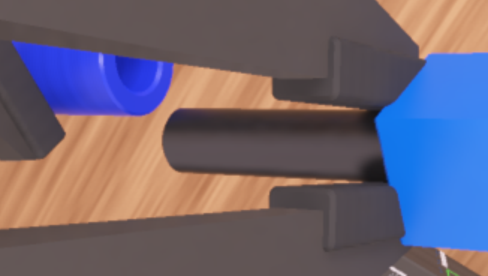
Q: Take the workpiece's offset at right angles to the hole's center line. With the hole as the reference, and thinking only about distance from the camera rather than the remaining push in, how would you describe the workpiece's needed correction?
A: Further from the camera
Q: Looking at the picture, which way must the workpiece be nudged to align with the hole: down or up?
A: Up
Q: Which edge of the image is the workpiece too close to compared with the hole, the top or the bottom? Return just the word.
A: bottom
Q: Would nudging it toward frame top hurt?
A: No
